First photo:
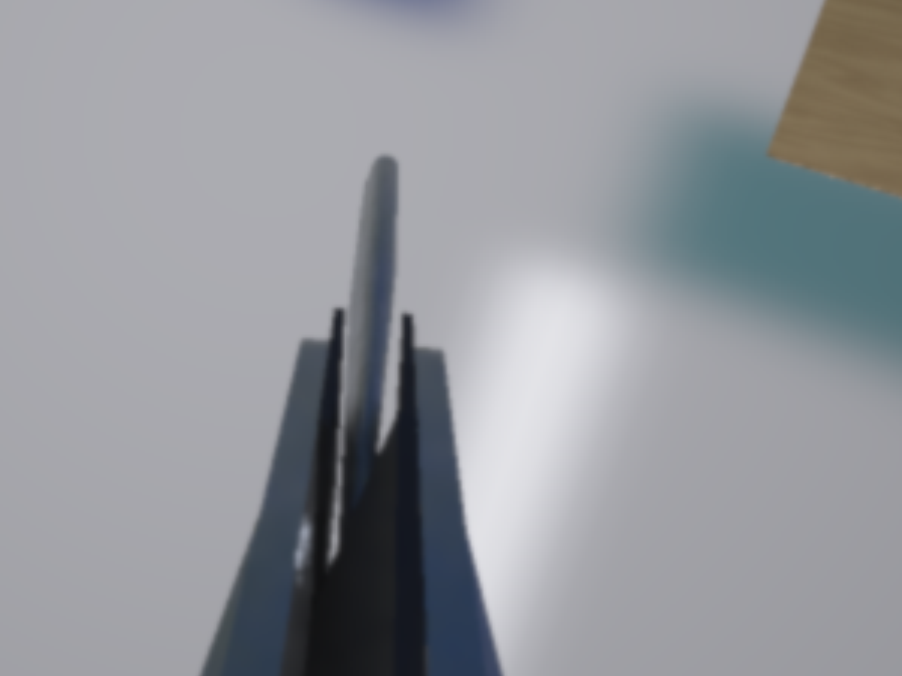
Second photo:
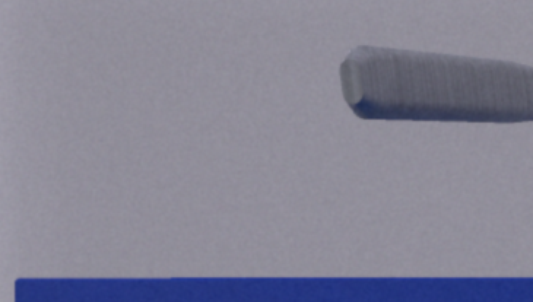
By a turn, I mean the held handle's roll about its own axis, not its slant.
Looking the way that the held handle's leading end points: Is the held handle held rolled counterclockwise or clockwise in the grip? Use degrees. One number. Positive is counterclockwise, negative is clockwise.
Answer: -18
